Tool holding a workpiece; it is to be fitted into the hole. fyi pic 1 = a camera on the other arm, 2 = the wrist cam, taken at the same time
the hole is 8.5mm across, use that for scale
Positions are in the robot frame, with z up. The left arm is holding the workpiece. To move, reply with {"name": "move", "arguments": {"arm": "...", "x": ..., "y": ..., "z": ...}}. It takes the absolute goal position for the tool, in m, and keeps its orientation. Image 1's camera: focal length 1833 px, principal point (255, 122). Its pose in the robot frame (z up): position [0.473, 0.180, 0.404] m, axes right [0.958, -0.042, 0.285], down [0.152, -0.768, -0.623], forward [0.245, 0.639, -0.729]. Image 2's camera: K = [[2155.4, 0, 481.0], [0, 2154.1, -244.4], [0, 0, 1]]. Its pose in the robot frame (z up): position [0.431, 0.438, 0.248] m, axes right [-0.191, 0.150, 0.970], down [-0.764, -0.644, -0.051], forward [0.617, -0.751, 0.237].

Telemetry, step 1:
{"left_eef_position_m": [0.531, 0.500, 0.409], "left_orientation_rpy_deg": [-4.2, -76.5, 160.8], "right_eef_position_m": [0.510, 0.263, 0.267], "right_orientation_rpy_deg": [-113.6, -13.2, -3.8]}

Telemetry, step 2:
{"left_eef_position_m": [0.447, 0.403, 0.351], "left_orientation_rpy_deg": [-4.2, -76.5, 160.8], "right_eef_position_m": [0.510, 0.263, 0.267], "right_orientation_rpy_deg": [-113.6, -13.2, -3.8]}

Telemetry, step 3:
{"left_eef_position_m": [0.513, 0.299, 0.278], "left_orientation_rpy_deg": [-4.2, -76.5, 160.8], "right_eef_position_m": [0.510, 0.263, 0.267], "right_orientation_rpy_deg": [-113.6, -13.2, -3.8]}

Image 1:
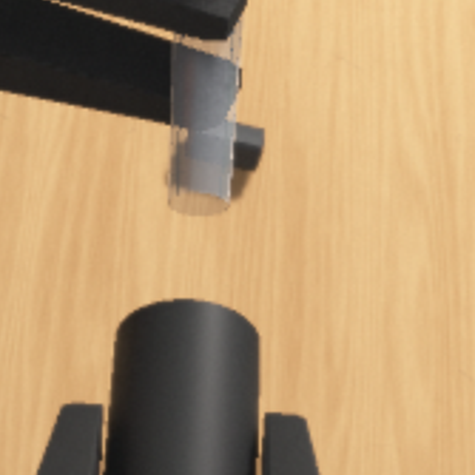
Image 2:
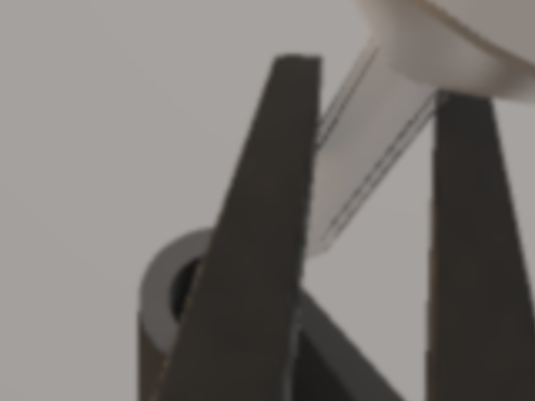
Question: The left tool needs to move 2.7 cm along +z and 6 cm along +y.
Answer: {"name": "move", "arguments": {"arm": "left", "x": 0.513, "y": 0.359, "z": 0.305}}
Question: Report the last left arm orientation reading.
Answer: [-4.2, -76.5, 160.8]
